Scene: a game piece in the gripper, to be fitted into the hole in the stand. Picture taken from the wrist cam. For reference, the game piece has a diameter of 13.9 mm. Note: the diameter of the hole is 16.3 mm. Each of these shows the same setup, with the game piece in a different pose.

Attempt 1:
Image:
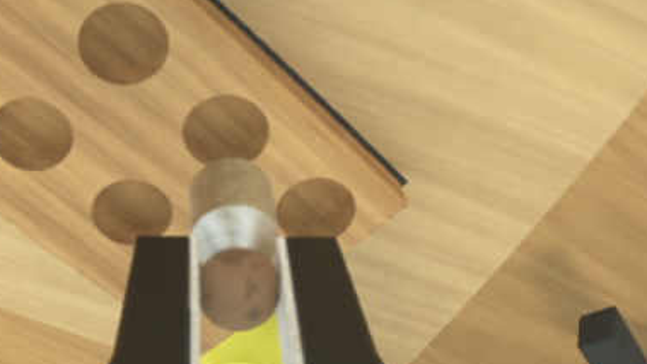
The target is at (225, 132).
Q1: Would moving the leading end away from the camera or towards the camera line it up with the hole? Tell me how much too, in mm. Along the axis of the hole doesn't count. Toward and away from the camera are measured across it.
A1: 0.0 mm
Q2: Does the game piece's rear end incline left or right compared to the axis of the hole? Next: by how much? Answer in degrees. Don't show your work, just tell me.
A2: 0°
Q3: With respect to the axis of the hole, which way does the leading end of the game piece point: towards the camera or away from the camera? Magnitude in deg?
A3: 0°
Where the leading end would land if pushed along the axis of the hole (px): (225, 132)

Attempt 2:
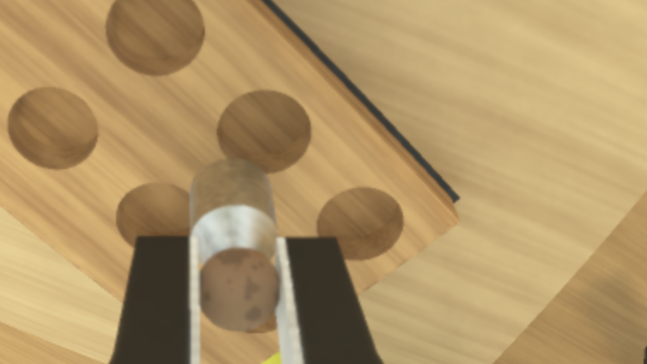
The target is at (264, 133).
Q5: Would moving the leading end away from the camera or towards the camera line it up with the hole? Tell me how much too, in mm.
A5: Towards, 7.3 mm
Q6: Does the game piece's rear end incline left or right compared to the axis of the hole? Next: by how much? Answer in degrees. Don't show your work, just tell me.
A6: Right, 3°
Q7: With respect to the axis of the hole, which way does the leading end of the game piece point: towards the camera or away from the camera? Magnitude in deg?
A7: Towards, 4°
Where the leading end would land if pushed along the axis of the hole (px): (231, 170)

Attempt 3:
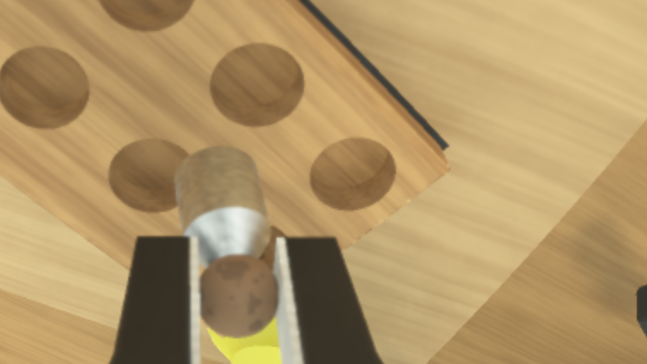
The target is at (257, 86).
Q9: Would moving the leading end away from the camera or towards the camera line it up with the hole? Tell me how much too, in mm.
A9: Towards, 9.5 mm
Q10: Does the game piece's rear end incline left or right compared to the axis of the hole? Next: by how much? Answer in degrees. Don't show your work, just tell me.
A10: Right, 4°
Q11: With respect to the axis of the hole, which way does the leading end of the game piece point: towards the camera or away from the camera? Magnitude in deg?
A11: Towards, 12°
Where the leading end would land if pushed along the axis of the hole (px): (213, 138)

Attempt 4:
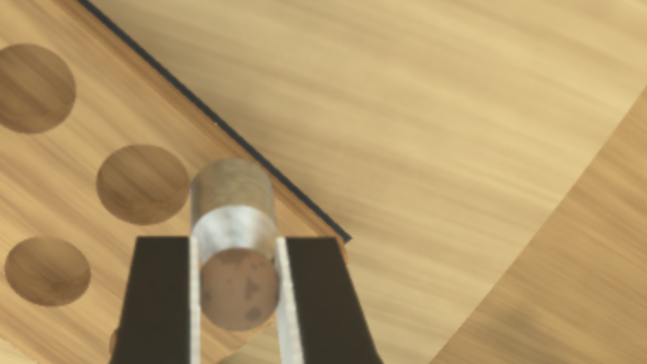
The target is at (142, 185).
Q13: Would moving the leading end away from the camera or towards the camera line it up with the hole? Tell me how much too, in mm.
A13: Away, 0.6 mm
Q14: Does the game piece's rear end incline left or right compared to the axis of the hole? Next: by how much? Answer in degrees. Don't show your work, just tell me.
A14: 0°
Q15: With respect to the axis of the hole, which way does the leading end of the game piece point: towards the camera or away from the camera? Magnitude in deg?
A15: Towards, 4°
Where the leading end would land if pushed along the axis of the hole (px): (229, 181)

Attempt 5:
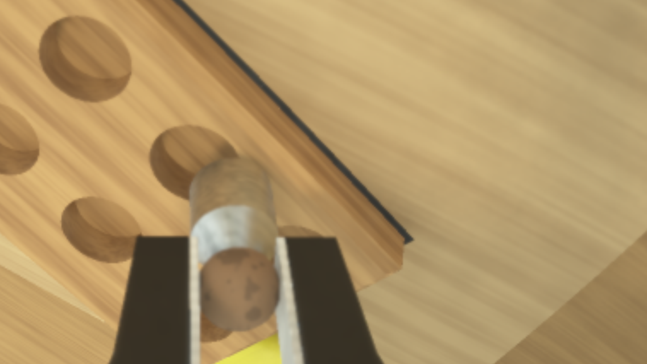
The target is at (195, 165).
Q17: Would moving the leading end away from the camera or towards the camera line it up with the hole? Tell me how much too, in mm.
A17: Towards, 0.4 mm
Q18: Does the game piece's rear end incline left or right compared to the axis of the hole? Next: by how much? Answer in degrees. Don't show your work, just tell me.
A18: Right, 13°
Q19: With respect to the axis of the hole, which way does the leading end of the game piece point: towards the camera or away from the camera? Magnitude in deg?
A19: Away, 7°
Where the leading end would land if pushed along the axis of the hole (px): (233, 181)

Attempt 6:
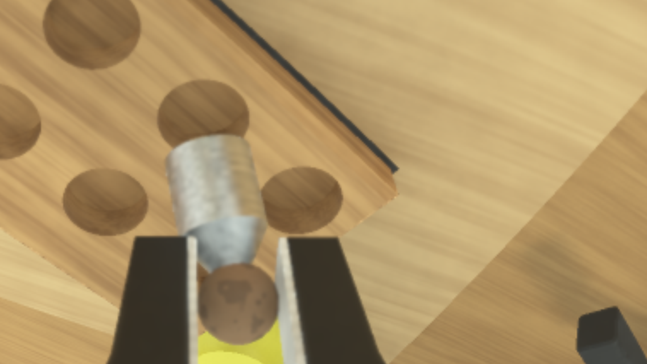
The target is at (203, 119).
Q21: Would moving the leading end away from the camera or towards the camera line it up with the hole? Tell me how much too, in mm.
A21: Away, 3.3 mm
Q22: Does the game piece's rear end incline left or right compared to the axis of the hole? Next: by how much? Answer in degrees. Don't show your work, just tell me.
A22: Right, 9°
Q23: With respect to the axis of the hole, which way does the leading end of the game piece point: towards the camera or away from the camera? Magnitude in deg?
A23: Towards, 31°
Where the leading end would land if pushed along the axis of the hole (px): (204, 103)

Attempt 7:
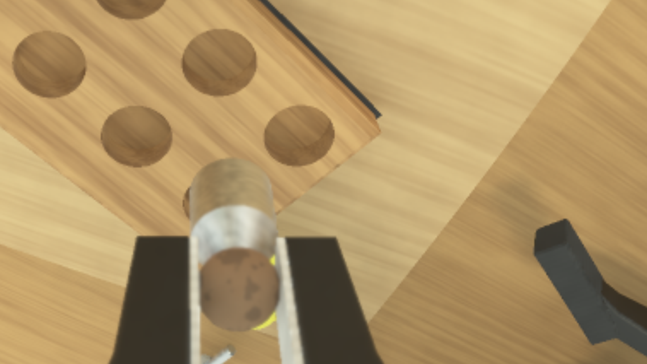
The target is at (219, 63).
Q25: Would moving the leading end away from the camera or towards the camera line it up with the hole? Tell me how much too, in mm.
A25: Towards, 0.8 mm
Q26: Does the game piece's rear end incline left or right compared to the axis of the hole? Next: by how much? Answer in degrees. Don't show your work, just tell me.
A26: 0°
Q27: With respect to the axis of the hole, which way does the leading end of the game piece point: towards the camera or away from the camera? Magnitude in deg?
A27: 0°
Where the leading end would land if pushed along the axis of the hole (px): (220, 66)

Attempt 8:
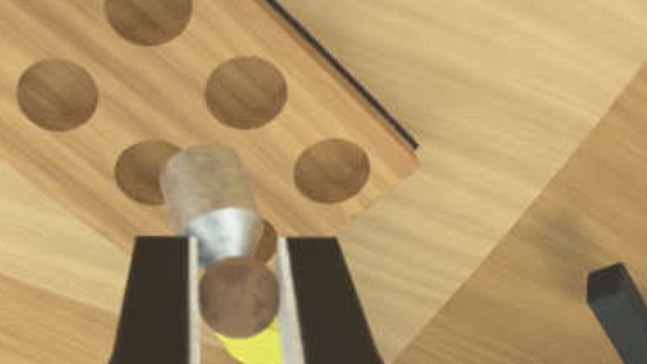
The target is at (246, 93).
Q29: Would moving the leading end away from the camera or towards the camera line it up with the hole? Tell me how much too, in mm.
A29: Away, 2.3 mm
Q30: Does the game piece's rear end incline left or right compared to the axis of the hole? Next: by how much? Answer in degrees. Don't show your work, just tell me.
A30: Right, 11°
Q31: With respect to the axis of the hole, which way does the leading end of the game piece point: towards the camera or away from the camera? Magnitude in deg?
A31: Towards, 17°
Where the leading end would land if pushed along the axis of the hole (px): (197, 87)
